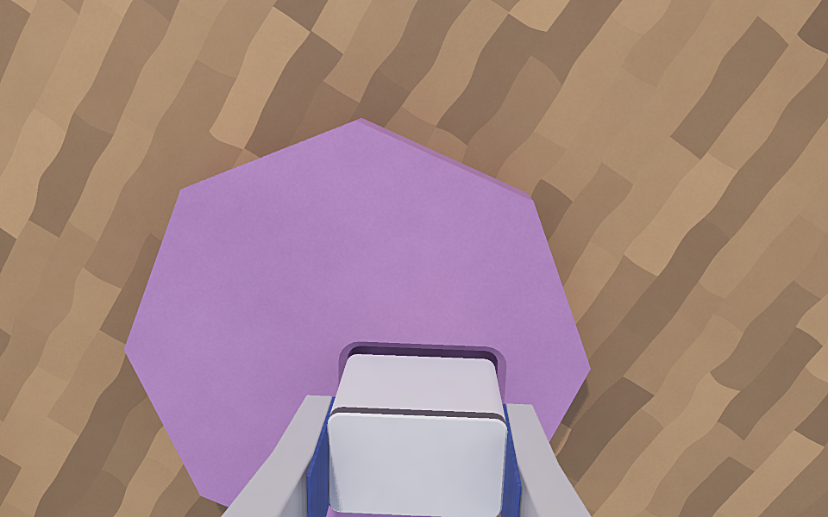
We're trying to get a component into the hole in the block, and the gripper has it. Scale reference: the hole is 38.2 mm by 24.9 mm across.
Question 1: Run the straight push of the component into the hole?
Yes. It's lined up and straight, so push it straight in.

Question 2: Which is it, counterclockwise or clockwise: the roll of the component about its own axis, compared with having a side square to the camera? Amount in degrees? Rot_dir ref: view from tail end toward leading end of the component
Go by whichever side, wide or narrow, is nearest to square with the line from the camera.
counterclockwise, 1 degree

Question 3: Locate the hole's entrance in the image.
(421, 396)

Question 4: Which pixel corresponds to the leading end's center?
(419, 399)

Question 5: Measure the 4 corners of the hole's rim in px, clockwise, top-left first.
(346, 348), (499, 354), (493, 443), (346, 437)

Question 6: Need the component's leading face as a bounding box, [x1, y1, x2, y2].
[348, 354, 493, 442]

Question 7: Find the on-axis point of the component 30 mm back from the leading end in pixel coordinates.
(416, 465)

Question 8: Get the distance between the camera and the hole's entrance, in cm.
17.4 cm

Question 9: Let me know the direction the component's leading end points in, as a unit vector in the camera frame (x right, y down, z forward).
[0.03, -0.26, 0.97]

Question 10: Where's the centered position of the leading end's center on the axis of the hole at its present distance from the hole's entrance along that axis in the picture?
(421, 399)

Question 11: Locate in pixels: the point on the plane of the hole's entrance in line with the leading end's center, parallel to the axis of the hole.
(419, 396)
